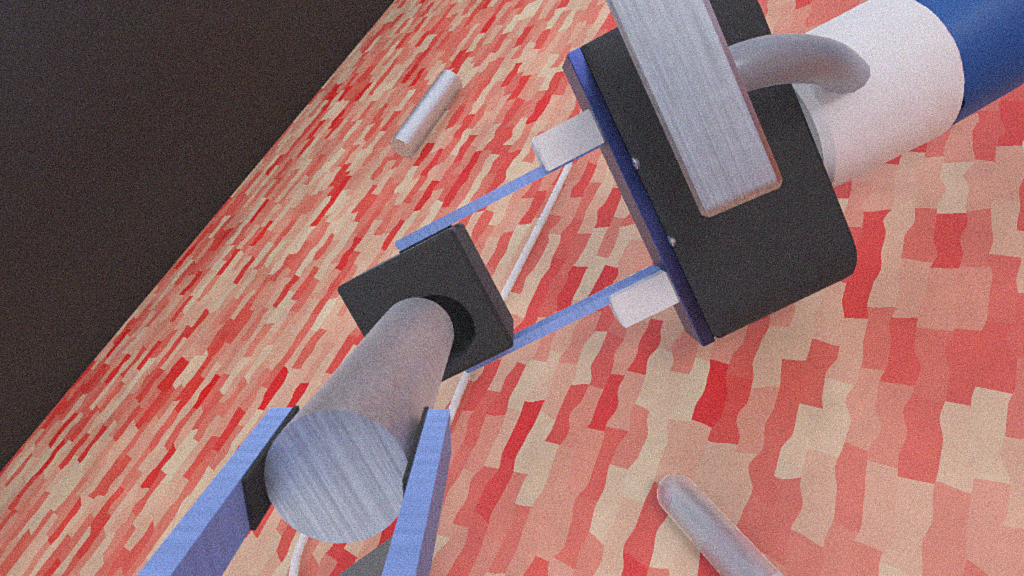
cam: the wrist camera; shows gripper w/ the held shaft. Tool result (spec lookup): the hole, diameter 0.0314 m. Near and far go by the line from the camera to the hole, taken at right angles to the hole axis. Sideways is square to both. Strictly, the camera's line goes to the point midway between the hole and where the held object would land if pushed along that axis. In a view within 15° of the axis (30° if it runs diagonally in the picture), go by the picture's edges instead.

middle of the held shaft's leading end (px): [417, 333]
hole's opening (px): [437, 332]
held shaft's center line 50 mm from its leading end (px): [390, 382]
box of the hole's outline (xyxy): [398, 294, 475, 368]
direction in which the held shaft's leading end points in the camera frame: [-0.02, -0.18, 0.98]
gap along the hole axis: 29.5 mm
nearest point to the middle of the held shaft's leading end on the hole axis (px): [425, 354]
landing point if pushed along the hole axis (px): [429, 314]

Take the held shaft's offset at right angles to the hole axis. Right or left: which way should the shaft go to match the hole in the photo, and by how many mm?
Right, 6.3 mm

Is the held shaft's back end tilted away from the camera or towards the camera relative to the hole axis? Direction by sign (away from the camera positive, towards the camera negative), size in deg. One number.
-0.8

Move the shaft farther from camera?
Yes

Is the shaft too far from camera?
No

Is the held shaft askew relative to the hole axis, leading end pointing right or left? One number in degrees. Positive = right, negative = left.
-1.3

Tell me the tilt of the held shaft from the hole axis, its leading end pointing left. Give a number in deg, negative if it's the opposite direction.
1.3

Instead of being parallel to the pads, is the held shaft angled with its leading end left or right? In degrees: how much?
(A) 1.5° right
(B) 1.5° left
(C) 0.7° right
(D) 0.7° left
B
